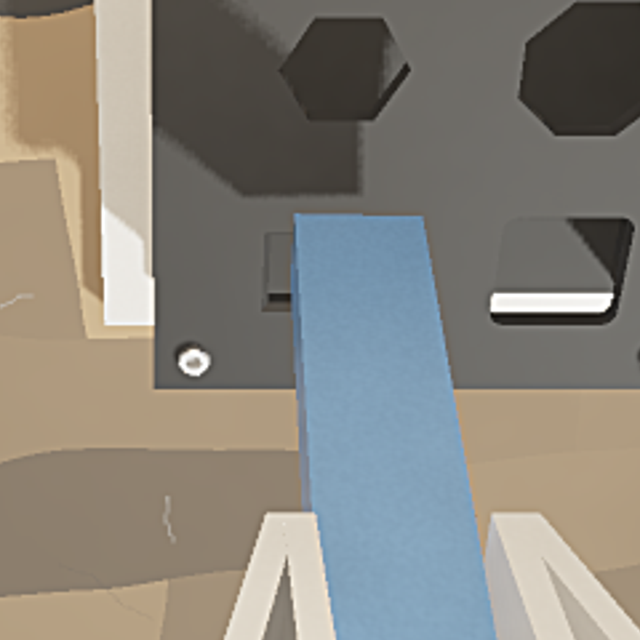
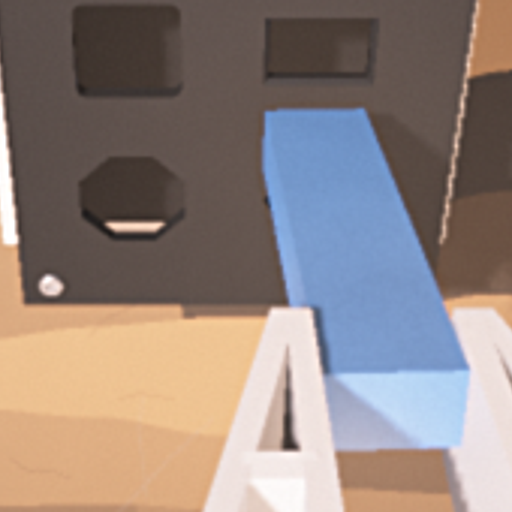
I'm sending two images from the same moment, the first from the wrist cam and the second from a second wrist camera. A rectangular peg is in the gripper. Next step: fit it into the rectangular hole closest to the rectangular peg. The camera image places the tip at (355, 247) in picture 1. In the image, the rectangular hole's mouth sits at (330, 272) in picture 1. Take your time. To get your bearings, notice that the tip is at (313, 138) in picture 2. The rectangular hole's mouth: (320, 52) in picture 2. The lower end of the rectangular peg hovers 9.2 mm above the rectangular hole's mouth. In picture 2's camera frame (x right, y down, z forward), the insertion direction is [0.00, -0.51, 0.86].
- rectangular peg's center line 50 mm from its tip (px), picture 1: (394, 601)
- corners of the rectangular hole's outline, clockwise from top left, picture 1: (271, 238), (394, 238), (387, 306), (268, 306)
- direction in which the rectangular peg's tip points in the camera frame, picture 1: [0.04, -0.61, 0.79]
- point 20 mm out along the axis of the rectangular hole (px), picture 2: (334, 125)
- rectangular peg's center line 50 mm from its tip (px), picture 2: (375, 349)
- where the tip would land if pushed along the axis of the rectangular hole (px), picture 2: (307, 105)
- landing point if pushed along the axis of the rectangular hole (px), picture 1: (346, 207)

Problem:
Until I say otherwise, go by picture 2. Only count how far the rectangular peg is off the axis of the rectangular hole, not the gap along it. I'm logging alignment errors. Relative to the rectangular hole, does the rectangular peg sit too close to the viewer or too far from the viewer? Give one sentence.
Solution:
It sits too far from the viewer.

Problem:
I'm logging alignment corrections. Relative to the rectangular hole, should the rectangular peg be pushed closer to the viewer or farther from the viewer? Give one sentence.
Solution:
It should be pushed closer to the viewer.

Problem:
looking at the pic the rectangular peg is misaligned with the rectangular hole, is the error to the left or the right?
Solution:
to the left

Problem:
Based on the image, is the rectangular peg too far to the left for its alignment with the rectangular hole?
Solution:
Yes

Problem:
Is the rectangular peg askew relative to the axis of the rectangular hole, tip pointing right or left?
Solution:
left

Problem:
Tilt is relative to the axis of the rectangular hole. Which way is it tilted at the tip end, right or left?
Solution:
left

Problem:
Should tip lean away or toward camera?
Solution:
toward

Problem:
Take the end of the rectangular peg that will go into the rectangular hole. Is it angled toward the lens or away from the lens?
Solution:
Away from the lens
